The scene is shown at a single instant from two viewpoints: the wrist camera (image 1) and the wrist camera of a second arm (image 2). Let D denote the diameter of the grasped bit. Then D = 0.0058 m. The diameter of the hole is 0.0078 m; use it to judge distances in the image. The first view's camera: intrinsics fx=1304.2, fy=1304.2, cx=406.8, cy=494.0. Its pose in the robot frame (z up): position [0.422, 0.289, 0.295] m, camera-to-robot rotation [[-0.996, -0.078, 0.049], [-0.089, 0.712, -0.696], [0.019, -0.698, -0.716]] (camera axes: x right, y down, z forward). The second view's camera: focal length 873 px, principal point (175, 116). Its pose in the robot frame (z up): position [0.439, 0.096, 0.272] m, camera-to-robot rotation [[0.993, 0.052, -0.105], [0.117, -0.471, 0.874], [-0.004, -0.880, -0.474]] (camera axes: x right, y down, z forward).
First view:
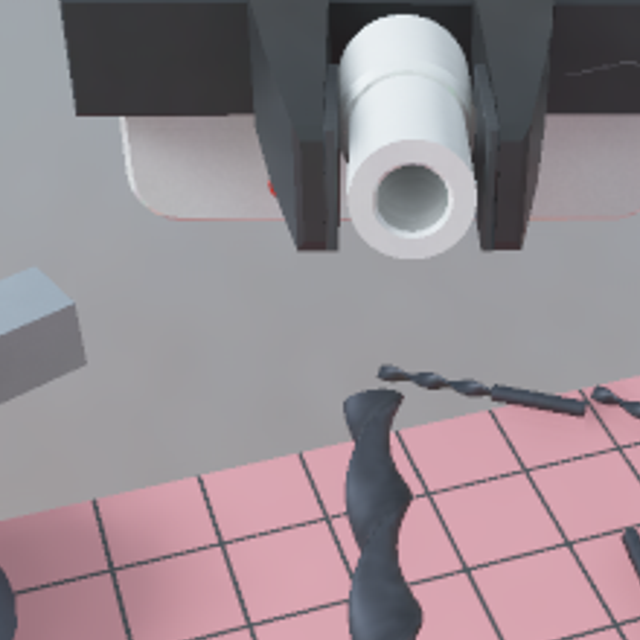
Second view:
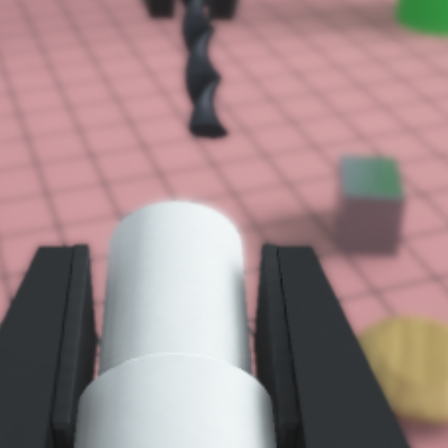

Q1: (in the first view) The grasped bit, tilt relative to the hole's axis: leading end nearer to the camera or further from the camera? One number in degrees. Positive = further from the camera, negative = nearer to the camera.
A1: -2

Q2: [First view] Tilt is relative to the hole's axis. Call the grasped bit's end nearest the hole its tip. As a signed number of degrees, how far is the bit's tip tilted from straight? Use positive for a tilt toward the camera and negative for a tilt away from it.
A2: +2°

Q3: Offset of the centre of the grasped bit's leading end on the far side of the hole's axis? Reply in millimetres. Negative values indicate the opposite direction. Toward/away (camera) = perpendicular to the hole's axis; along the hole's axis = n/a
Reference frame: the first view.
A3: 6

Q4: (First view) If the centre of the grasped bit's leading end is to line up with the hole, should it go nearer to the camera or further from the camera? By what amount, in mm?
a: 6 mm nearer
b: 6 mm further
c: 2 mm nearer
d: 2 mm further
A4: a
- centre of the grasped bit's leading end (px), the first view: (373, 400)
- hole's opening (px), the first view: (412, 201)
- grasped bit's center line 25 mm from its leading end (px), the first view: (384, 585)
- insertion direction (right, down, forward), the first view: [-0.03, -0.61, 0.79]
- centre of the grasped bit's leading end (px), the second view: (208, 131)
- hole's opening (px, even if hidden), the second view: (175, 250)
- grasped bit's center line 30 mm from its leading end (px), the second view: (198, 24)
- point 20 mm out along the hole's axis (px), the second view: (175, 132)
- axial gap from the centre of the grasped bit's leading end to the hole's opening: 29 mm
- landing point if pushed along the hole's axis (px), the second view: (216, 294)
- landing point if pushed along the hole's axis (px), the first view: (370, 257)
